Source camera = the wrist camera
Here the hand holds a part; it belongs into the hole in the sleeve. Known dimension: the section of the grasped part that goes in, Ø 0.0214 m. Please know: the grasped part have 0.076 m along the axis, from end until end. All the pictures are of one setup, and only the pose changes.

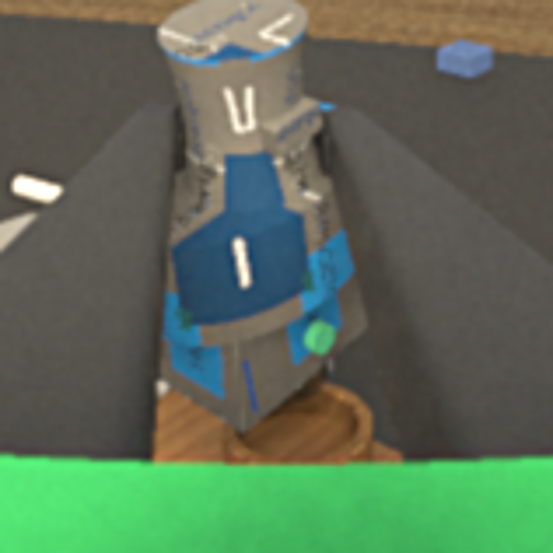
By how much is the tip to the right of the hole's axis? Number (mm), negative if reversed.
-3.2
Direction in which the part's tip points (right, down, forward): [0.14, 0.86, 0.49]
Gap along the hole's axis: 9.0 mm

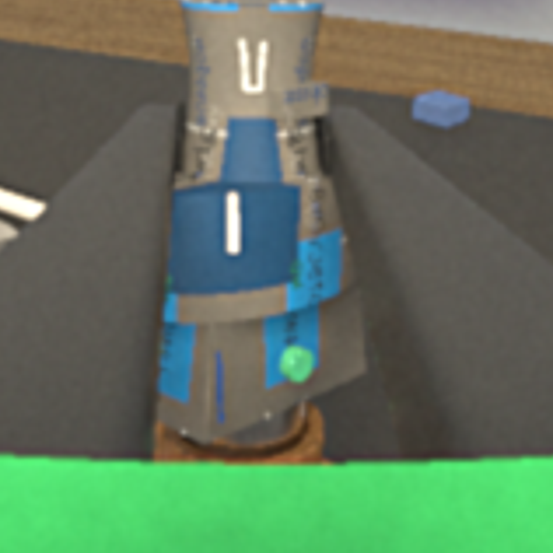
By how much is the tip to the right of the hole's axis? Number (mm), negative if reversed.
0.2
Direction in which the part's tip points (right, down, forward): [0.00, 0.99, 0.16]
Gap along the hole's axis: 1.7 mm

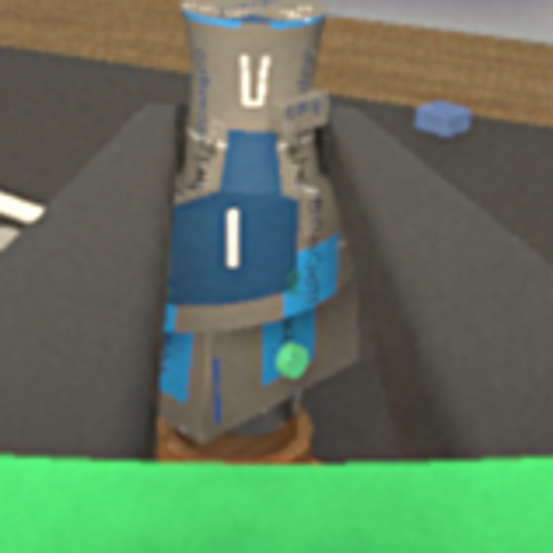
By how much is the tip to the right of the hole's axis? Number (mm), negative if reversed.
0.7
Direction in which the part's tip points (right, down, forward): [-0.01, 0.96, 0.29]
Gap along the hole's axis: 8.0 mm

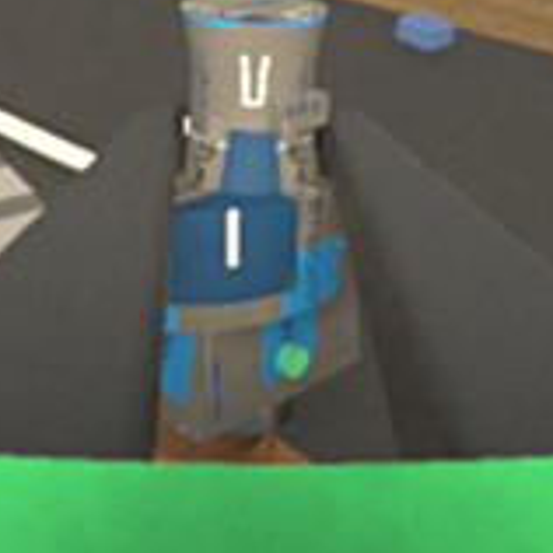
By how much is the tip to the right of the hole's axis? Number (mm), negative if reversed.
7.2
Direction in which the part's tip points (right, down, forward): [-0.01, 0.96, 0.29]
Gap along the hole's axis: 4.3 mm

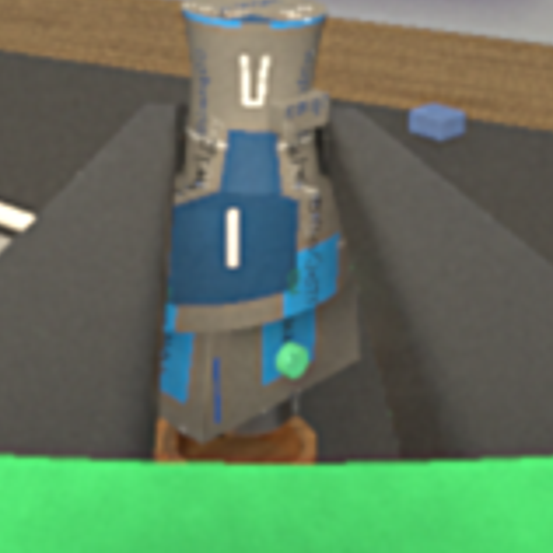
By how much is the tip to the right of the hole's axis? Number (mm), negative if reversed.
0.0
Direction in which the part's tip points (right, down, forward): [-0.01, 0.96, 0.29]
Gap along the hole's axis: 8.1 mm

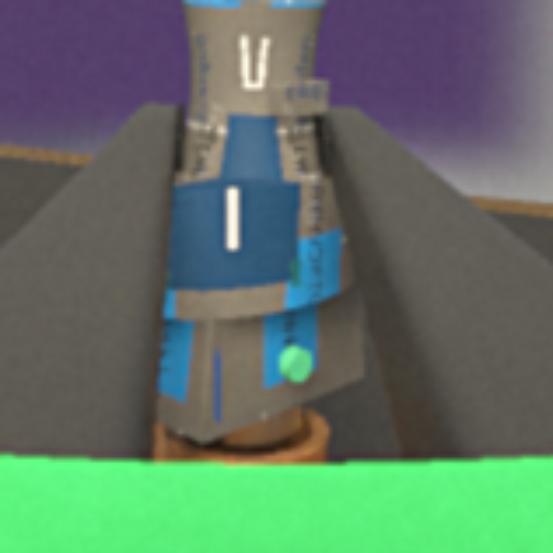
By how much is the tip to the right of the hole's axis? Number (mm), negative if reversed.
-0.7
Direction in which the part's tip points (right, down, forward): [-0.02, 0.99, 0.13]
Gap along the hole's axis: 0.2 mm

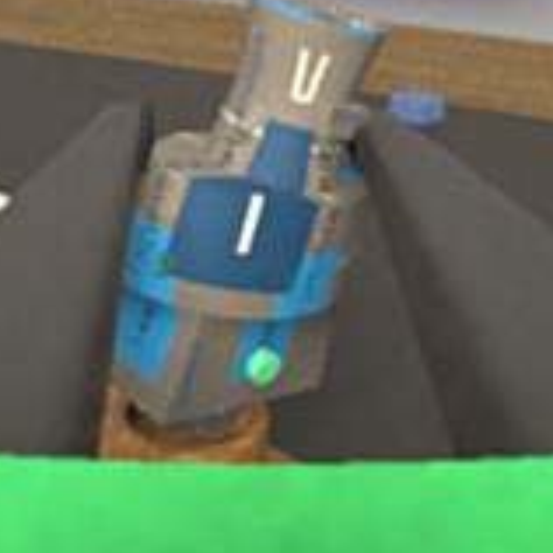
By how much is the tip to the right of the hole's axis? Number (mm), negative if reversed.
0.8
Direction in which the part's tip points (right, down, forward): [-0.27, 0.94, 0.22]
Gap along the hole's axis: 3.8 mm

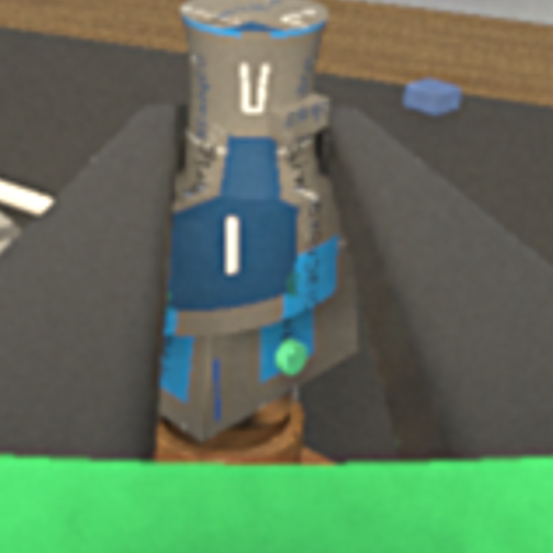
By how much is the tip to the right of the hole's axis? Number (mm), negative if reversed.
2.9
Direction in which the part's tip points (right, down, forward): [-0.01, 0.94, 0.35]
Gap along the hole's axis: 1.5 mm
